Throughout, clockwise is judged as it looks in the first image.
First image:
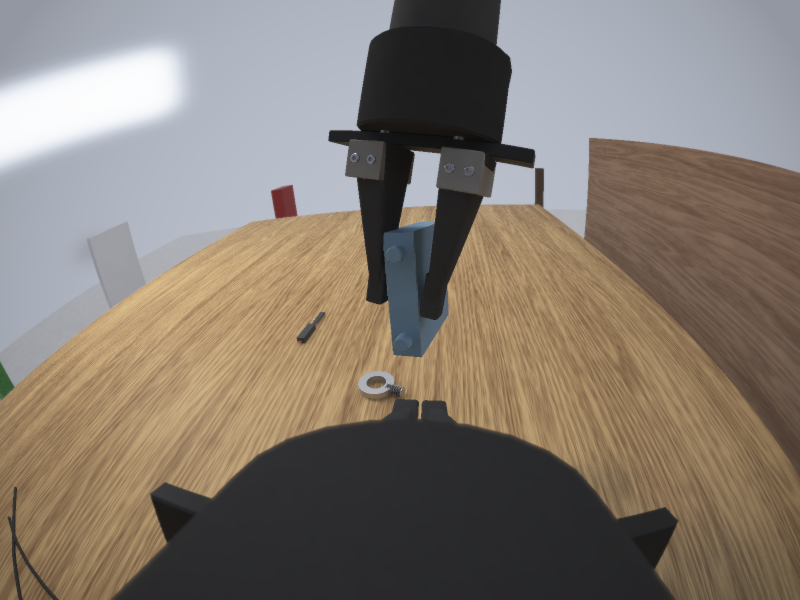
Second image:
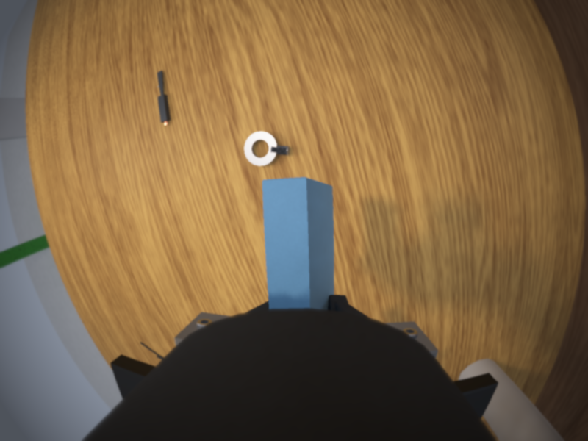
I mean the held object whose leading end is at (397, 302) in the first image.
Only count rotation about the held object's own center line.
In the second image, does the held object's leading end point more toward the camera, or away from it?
away
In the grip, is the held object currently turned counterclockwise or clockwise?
counterclockwise
